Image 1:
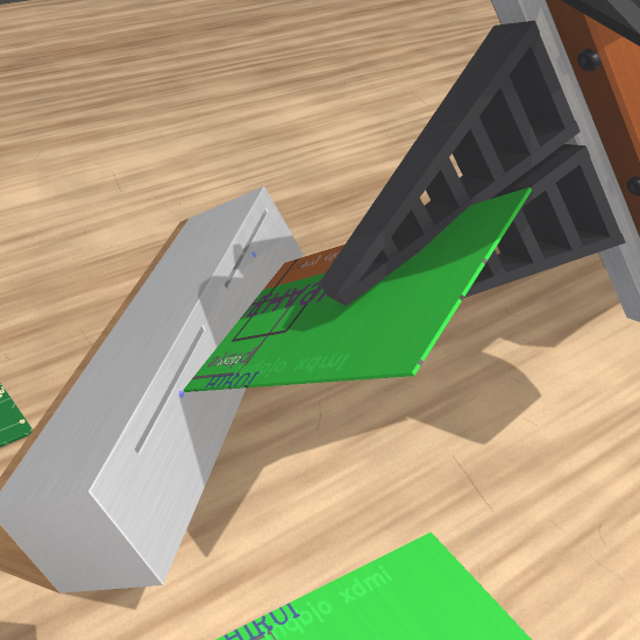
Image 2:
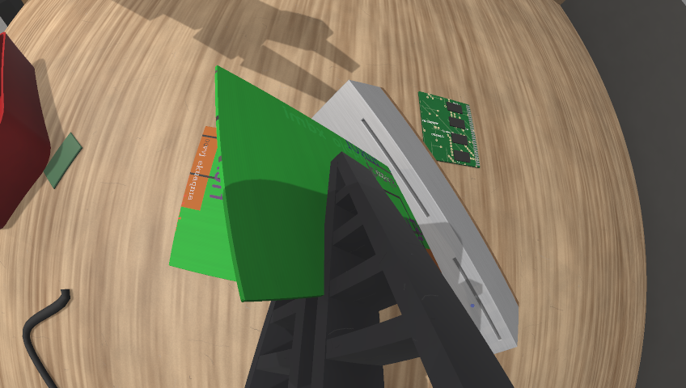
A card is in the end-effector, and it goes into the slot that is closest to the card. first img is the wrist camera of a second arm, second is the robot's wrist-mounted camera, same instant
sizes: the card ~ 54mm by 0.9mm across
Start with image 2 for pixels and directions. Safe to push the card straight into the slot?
No. Tilt the card's back end 8° right and 25° down in the image, pivoting on its tip. Roll it 3° clockwise, as seen from its back end. Move the card 14.6 mm left and 17.5 mm up in the image. Then slide it straight in.
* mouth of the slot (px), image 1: (173,383)
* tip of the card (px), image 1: (236,324)
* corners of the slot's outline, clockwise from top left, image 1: (201,327), (204,331), (140,451), (136,447)
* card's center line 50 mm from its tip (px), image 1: (351,300)
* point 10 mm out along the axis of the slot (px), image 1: (202,376)
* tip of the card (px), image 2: (413,218)
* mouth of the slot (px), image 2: (395,167)
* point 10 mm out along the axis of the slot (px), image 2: (386,170)
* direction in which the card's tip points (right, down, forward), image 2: [0.59, 0.22, 0.78]
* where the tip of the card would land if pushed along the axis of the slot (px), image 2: (423,208)
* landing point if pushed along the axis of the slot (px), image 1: (199,336)
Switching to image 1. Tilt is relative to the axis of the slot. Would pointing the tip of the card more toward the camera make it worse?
No
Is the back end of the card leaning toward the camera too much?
Yes
